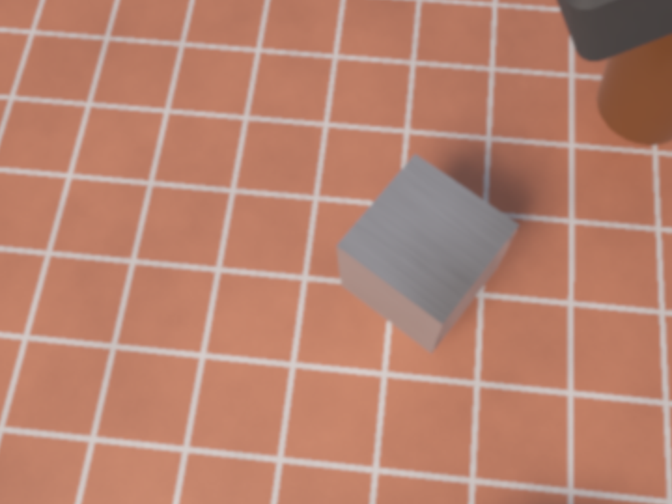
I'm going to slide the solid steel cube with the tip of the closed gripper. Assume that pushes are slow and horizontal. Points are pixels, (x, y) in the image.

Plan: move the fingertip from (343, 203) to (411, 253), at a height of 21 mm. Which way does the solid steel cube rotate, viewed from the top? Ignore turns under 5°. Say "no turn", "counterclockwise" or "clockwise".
no turn
